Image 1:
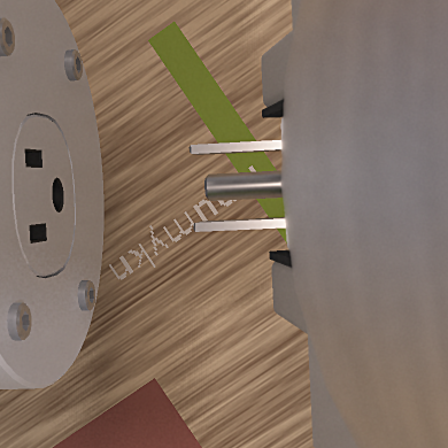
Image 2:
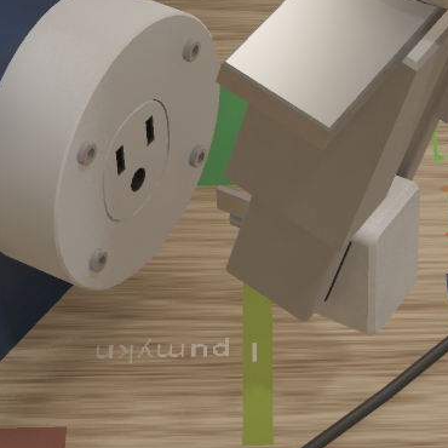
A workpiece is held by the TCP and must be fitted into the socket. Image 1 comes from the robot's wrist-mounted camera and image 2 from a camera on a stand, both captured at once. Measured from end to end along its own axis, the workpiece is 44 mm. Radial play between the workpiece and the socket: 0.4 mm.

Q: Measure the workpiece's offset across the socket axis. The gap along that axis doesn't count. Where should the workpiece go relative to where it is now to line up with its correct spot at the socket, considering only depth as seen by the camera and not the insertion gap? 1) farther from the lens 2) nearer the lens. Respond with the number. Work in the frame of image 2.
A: 1
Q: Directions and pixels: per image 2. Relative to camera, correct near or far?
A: Far
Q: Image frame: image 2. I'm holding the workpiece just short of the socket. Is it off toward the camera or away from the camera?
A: It's off toward the camera.
